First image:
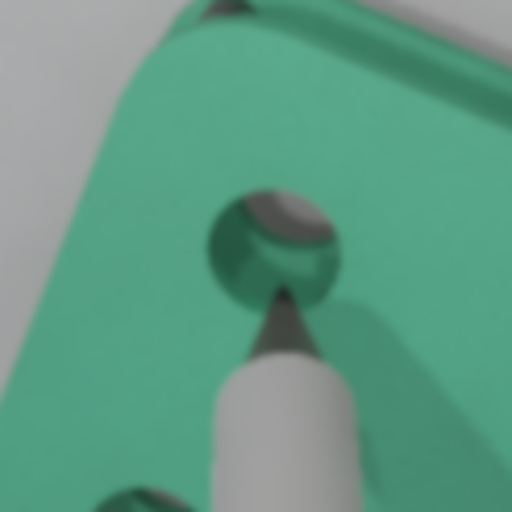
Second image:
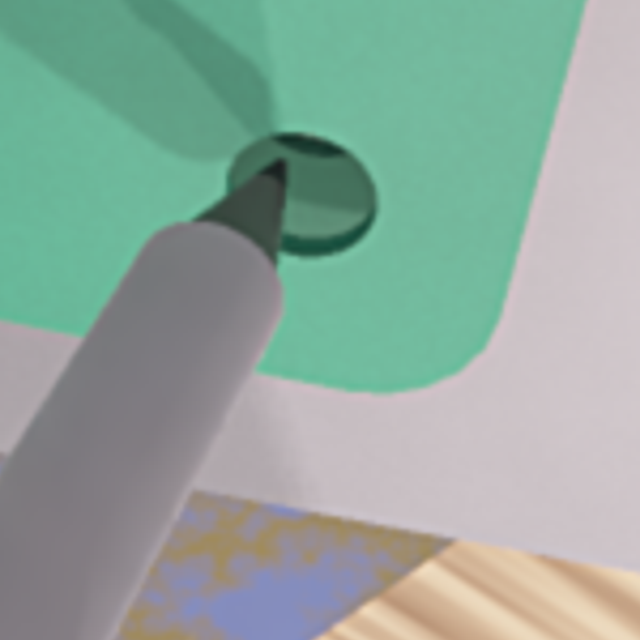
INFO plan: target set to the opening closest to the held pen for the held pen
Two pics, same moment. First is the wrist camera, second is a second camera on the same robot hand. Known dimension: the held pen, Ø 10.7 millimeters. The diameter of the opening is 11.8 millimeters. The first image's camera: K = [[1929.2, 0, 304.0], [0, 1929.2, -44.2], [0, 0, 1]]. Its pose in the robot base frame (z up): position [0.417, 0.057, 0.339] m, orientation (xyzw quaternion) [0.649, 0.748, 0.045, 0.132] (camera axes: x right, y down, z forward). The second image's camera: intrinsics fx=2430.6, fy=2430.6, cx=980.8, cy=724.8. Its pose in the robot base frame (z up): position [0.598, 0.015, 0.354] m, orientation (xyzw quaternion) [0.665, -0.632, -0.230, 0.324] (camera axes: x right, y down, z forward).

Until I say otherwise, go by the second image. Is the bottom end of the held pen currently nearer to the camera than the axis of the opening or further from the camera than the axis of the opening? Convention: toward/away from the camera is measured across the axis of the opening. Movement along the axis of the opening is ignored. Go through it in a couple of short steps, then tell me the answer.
The second image: leading end at (281,164), opening at (302,196)
The first image: leading end at (282,290), opening at (274,253)
Let g be the gap along the axis, d the offset away from the second image's camera, and s the offset to the right in the second image
s ≈ -1.9 mm
In the second image it looks -2.1 mm out along the axis: 0.57 g + 0.82 d + 0.01 s = -2.1
In the first image it looks 2.6 mm out along the axis: 0.41 g - 0.91 d = 2.6
Solving: g = 0.3 mm, d = -2.7 mm
Answer: Nearer

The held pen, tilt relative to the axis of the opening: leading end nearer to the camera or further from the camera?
Further

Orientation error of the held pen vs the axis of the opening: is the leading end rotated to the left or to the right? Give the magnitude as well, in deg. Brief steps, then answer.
Leading end at (281,164)
50 mm back along its center line: (61,543)
If it were straight, that would be at (209,604)
The difference has a component of 155.4 px to the left
At about 16.73 px/mm, that's 155.4 / 16.73 = 9.3 mm
Its tail end leans asin(9.3 / 50) = 11° that way, so its leading end points to the right
Answer: Right, 11 deg

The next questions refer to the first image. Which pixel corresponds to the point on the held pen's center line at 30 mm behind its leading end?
(286,503)

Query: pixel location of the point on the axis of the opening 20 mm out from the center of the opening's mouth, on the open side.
(233,355)

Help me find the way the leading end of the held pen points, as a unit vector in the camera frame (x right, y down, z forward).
[-0.02, -0.35, 0.94]

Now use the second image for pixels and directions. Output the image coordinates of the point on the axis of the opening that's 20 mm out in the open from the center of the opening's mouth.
(278,352)

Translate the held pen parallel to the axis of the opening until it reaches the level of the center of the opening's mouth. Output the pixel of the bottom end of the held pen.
(282,162)

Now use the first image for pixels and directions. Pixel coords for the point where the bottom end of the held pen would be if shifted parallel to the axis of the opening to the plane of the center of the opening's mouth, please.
(283,289)

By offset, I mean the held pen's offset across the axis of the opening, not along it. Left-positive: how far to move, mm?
1.8 mm

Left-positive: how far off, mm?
-1.8 mm
